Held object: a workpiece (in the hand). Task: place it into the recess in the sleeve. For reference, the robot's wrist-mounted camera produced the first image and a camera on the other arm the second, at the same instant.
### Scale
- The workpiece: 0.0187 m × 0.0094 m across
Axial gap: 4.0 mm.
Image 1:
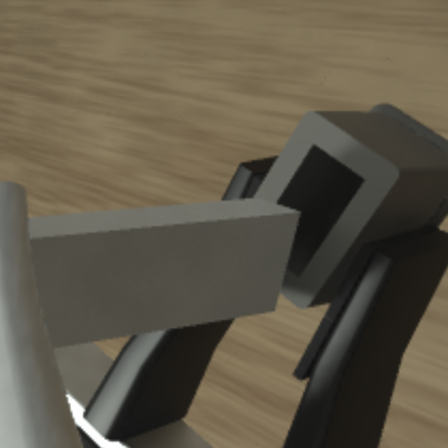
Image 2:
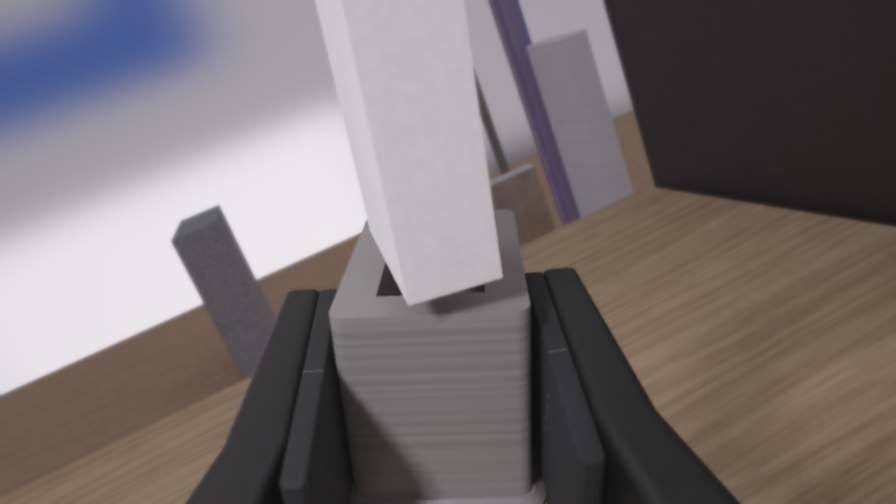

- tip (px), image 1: (267, 254)
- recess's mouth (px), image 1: (305, 211)
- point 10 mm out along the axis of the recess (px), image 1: (274, 214)
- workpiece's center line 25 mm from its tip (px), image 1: (168, 267)
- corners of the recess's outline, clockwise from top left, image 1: (313, 143), (365, 179), (298, 278), (252, 240)
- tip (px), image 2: (429, 254)
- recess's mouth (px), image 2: (434, 254)
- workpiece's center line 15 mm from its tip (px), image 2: (403, 118)
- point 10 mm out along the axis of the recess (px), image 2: (428, 175)
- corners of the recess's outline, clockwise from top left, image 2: (395, 225), (481, 221), (485, 292), (375, 296)
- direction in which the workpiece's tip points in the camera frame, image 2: [0.16, 0.87, 0.46]
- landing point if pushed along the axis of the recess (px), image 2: (432, 287)
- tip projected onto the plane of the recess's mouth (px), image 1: (280, 252)

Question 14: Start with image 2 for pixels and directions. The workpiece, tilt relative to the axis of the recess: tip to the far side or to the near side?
far side

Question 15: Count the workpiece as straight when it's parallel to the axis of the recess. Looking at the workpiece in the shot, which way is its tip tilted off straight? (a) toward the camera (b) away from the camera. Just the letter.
b

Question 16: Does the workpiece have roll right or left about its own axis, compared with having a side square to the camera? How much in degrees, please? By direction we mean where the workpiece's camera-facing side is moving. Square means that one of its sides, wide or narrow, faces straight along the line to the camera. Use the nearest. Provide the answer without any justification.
11 degrees right

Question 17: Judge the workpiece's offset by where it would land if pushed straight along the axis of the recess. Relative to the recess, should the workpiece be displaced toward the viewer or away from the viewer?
Away from the viewer

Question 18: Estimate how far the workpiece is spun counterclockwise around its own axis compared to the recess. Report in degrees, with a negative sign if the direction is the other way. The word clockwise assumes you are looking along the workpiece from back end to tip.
19

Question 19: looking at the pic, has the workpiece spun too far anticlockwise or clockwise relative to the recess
anticlockwise
